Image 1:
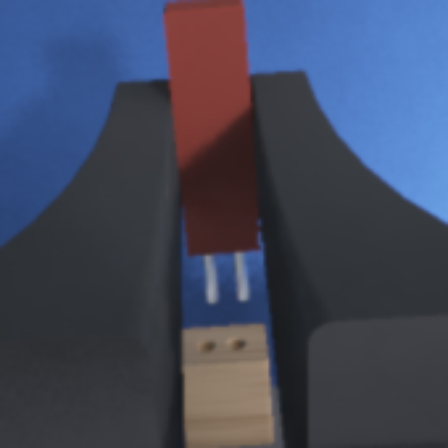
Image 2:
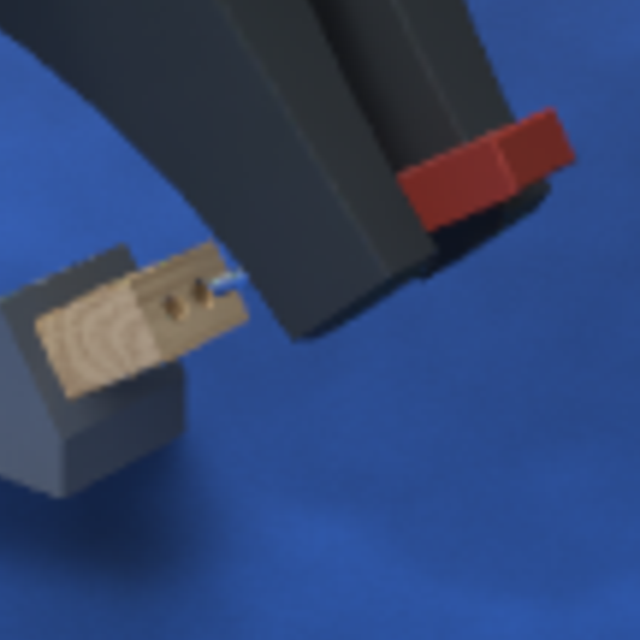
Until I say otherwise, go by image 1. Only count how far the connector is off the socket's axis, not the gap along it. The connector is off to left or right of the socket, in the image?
Right
